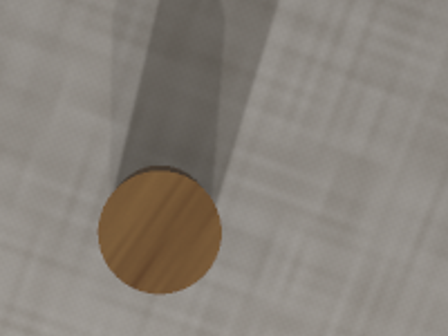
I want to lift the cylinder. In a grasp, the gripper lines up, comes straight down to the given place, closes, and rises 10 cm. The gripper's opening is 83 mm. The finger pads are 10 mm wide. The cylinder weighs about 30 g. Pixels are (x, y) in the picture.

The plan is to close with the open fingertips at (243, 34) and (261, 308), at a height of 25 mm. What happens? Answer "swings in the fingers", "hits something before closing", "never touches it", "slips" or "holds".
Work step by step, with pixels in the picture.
Way in: clear.
Between the pads: nothing. They close 7 mm to the side of it.
Answer: never touches it
